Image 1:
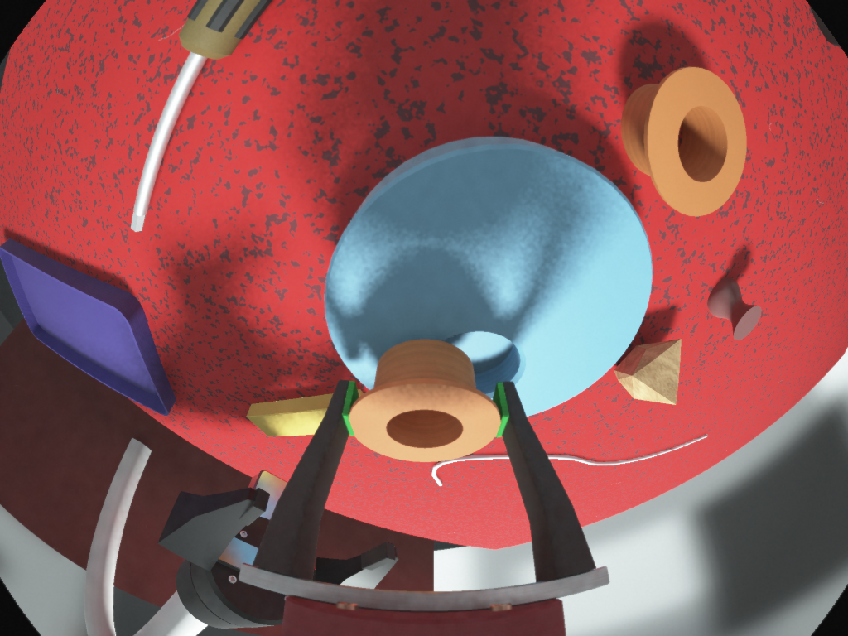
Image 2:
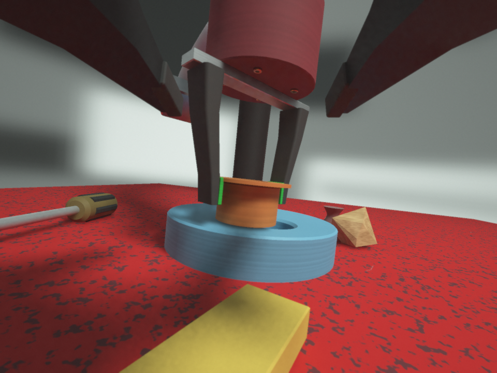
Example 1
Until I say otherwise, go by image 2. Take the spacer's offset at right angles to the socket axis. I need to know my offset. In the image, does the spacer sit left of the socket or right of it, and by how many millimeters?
Left of it, 14 mm
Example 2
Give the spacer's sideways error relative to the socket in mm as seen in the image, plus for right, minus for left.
-14 mm
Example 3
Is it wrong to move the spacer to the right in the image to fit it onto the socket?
No
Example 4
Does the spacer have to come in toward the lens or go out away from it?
out
